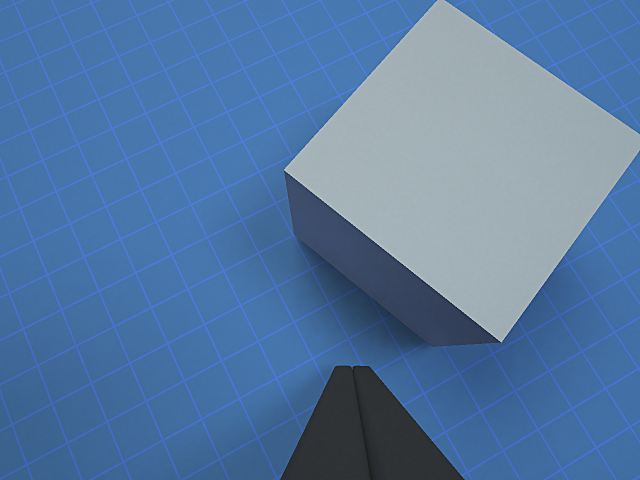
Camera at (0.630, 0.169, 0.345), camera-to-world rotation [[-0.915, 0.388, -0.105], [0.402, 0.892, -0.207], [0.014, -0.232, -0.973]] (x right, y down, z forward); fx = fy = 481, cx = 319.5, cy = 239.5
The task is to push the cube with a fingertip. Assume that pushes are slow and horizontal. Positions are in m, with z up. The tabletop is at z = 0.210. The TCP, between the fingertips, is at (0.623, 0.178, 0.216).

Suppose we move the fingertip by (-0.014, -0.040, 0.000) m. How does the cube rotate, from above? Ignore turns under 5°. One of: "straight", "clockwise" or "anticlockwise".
clockwise

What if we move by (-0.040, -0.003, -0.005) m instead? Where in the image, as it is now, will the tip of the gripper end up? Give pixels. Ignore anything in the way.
(475, 304)

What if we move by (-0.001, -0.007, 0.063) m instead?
(373, 344)
